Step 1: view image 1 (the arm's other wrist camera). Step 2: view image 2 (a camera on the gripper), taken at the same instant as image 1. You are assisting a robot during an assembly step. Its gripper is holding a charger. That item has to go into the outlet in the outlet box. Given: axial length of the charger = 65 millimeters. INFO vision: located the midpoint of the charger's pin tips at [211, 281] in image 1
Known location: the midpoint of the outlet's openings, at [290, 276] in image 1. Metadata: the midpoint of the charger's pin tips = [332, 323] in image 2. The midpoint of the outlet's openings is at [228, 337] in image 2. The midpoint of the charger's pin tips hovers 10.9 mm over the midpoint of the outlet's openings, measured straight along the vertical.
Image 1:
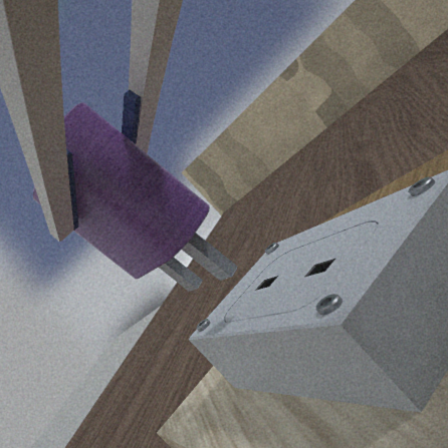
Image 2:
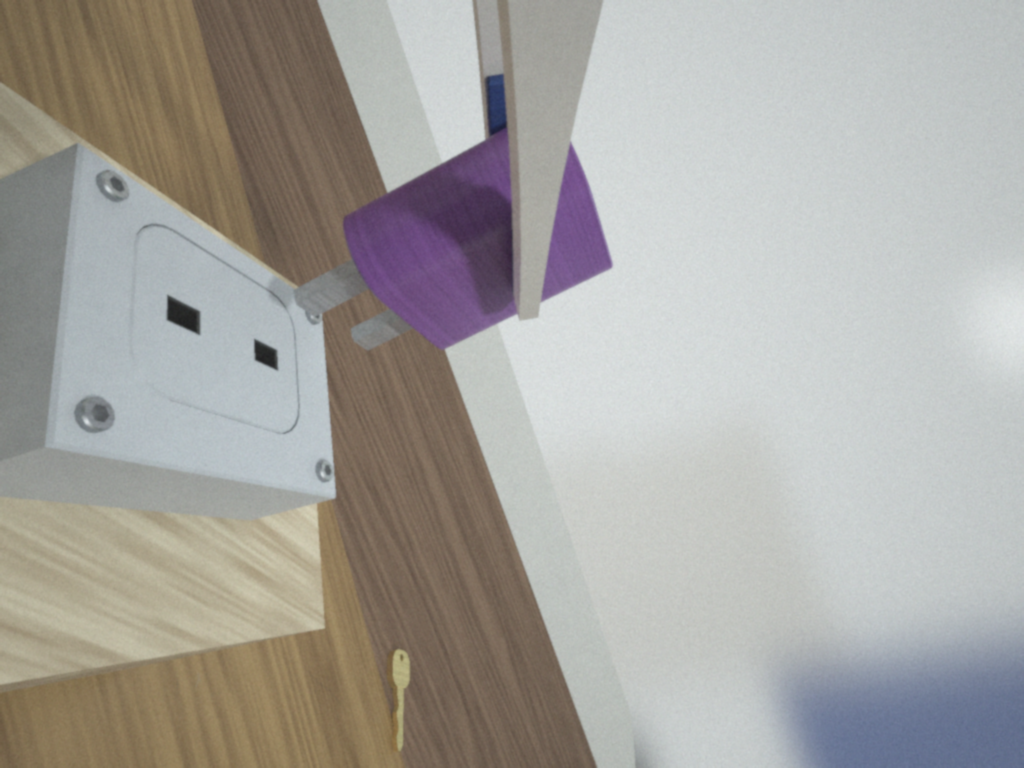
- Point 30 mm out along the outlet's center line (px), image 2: [359, 291]
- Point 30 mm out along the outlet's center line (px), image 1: [219, 199]
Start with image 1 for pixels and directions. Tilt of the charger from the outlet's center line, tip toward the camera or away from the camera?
Away
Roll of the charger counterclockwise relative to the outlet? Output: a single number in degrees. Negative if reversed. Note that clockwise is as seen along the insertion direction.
0
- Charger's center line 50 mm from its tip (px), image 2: [523, 226]
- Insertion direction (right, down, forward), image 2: [-0.94, 0.27, 0.22]
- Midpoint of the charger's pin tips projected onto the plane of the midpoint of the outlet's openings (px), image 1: [234, 304]
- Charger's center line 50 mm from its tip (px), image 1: [92, 185]
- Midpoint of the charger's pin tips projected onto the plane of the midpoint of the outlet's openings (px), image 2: [292, 337]
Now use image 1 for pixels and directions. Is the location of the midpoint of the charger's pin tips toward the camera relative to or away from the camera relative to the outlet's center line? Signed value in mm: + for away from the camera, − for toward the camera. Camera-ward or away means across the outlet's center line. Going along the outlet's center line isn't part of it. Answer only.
13.0
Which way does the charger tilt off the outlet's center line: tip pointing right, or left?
Right
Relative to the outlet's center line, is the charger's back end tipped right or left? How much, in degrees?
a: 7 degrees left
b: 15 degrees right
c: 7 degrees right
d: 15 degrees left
a
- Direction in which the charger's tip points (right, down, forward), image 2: [-0.89, 0.42, 0.16]
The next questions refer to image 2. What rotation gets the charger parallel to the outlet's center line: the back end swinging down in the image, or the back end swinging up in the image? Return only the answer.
Down
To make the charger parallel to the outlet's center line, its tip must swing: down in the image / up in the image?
Up
